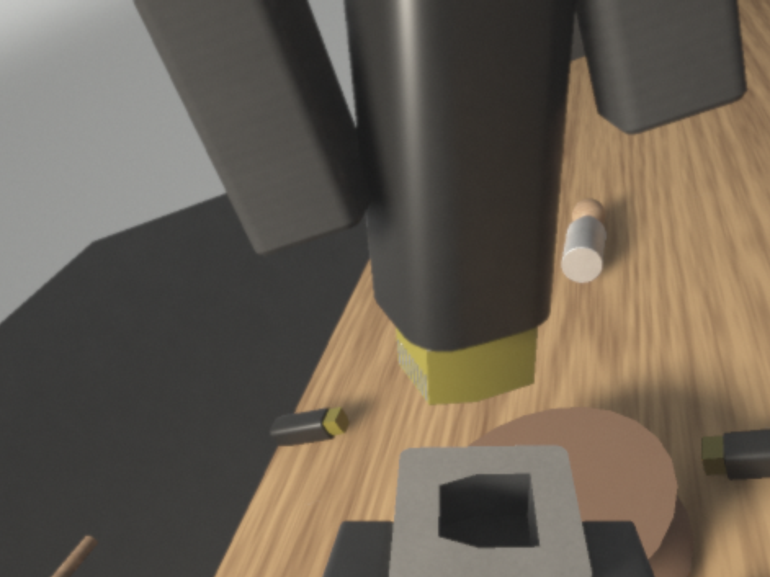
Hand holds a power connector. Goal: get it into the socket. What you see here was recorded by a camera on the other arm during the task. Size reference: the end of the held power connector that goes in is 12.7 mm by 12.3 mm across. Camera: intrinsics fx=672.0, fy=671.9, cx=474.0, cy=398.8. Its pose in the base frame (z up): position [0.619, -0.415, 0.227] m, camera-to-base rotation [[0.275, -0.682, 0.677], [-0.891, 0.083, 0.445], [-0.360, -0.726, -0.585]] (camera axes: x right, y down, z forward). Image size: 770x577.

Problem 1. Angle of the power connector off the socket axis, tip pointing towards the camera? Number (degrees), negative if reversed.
0
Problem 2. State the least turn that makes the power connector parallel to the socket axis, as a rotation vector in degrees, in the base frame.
[0, 0, 0]
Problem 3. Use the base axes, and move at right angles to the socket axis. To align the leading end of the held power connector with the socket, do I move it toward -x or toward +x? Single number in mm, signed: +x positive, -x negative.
-1.8
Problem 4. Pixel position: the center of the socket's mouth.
(486, 508)
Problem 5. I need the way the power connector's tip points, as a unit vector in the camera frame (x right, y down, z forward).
[0.00, 0.79, 0.62]
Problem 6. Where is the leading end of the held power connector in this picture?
(461, 371)
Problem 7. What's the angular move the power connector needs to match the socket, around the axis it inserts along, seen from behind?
26 degrees clockwise
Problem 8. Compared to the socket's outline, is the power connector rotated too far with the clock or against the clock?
against
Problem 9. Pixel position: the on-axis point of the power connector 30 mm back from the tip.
(458, 102)
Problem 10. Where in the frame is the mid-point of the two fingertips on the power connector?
(487, 166)
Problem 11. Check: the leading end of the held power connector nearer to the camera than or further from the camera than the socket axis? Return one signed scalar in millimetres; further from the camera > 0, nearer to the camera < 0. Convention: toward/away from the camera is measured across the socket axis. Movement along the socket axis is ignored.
+2.8
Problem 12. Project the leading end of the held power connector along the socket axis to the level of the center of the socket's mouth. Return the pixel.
(463, 493)
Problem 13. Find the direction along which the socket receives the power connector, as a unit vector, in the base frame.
[-0.12, 0.34, -0.93]
